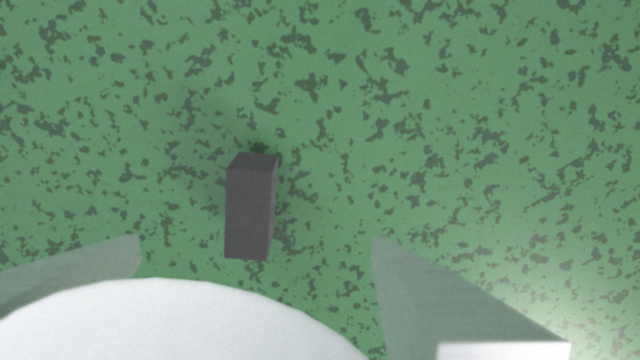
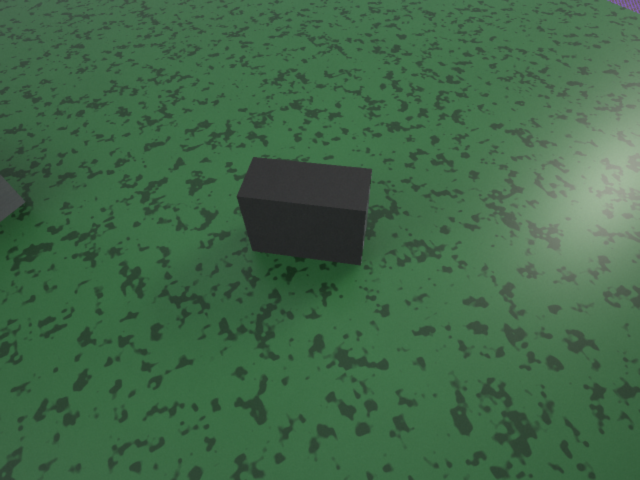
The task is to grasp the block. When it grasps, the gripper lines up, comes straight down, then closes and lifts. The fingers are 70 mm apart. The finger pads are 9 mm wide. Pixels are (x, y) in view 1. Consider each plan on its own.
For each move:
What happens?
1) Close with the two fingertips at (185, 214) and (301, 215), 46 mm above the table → The fingers miss it, and close on air.
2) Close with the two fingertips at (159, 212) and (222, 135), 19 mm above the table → The fingers miss it, and close on air.
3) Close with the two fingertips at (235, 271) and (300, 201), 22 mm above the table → It slips out as the fingers close.
